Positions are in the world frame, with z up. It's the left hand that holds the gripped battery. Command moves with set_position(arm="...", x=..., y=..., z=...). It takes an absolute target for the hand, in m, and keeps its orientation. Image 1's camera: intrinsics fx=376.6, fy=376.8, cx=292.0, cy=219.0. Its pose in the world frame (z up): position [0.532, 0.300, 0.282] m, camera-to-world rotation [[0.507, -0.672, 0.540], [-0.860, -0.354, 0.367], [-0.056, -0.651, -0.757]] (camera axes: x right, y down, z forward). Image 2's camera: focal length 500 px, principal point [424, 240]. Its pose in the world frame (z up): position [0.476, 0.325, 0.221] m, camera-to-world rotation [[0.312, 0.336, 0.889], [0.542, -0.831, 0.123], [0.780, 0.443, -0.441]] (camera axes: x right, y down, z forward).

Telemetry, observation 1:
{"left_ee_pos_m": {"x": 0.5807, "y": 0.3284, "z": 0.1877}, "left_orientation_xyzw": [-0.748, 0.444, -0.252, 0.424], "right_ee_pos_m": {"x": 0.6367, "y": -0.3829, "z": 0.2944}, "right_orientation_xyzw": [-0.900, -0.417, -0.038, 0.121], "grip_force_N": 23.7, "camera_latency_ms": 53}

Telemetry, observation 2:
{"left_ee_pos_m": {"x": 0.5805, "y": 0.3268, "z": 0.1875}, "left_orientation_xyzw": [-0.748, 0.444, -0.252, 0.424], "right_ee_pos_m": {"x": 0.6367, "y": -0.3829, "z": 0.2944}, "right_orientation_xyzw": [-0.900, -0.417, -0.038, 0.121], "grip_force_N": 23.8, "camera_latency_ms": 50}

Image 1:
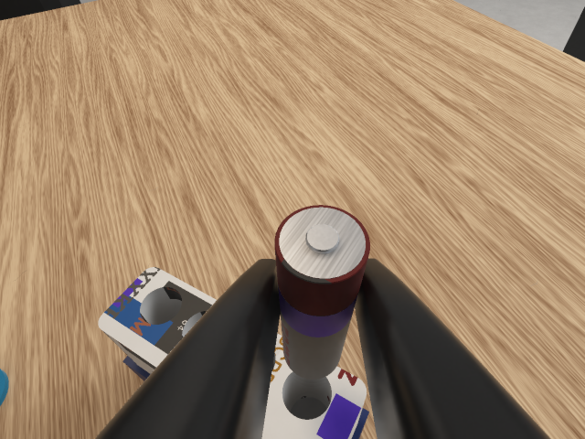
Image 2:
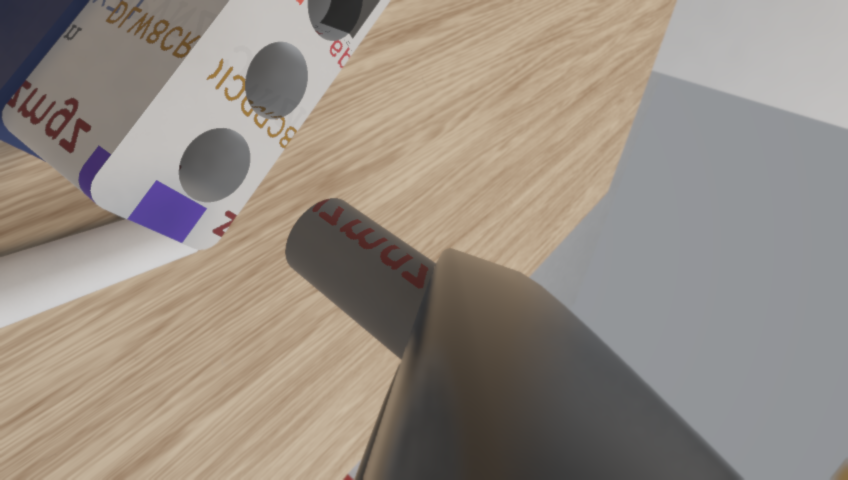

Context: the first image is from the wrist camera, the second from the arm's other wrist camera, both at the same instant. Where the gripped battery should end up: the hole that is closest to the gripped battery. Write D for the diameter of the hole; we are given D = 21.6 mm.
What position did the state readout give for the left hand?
{"x": 0.5805, "y": 0.3268, "z": 0.1875}
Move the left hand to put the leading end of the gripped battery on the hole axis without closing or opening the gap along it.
set_position(arm="left", x=0.5757, y=0.3275, z=0.1875)
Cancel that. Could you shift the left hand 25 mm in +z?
set_position(arm="left", x=0.5805, y=0.3268, z=0.2125)
